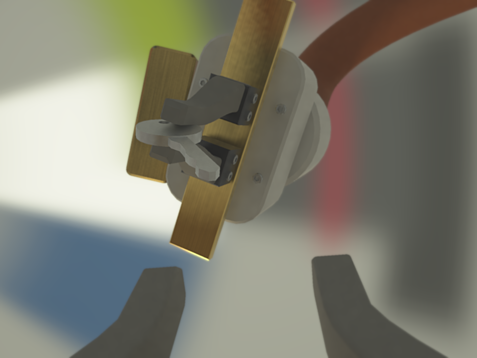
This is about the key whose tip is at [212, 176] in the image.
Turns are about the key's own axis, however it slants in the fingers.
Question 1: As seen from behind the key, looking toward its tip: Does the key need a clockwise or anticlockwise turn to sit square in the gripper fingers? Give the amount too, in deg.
16 deg anticlockwise
